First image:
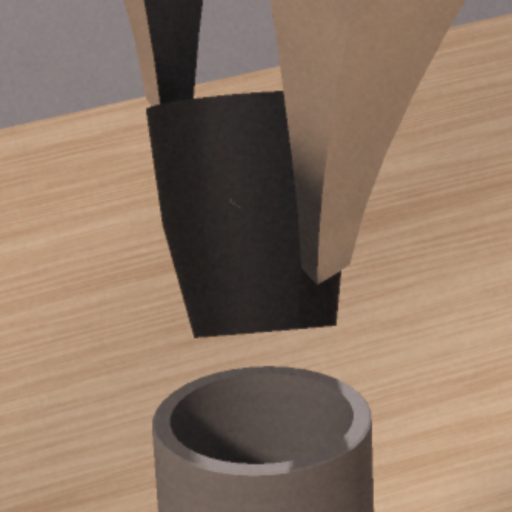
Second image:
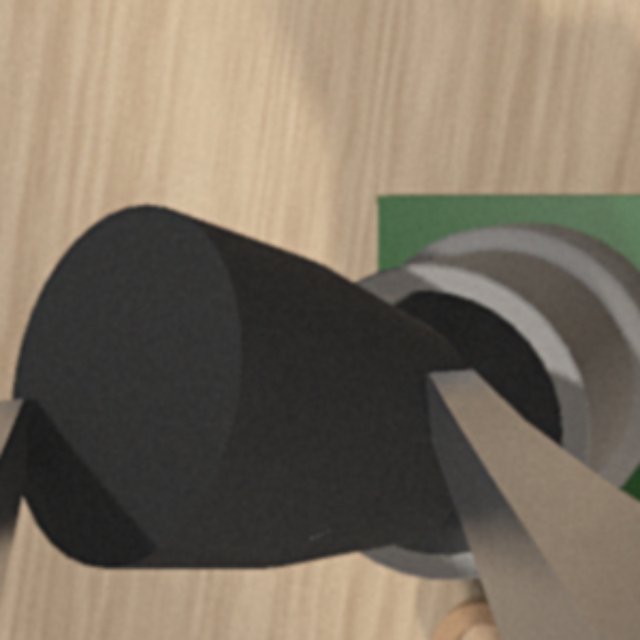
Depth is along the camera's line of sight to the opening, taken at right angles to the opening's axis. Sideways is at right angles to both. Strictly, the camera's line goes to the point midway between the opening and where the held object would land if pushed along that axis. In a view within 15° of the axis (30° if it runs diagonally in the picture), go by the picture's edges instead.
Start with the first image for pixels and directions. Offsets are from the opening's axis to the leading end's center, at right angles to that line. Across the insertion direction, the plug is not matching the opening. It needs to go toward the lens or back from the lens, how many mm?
Toward the lens, 1.0 mm.
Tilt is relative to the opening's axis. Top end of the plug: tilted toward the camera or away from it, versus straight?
Away
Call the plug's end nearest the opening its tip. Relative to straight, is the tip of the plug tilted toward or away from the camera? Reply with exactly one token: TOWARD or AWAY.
TOWARD
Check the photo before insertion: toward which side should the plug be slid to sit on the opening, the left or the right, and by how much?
The left, 1.4 mm
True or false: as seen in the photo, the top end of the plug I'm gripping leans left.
True
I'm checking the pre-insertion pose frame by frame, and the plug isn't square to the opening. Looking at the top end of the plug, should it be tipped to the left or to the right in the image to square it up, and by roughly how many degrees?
To the right, about 2°
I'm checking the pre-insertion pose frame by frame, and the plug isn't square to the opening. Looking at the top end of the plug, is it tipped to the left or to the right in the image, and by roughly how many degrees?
To the left, about 2°
